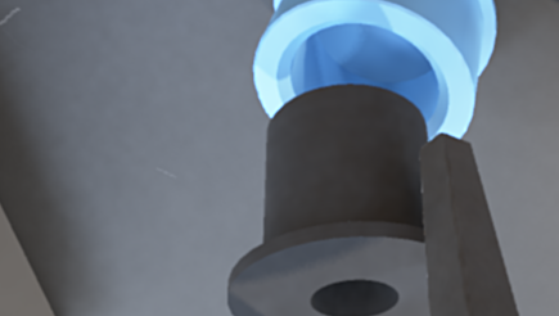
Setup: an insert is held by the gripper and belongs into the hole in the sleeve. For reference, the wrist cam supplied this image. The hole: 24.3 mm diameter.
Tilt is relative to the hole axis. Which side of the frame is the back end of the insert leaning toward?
Right

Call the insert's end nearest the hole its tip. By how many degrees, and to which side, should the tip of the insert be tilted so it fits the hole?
16° to the right

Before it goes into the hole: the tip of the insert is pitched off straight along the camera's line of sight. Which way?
Toward the lens
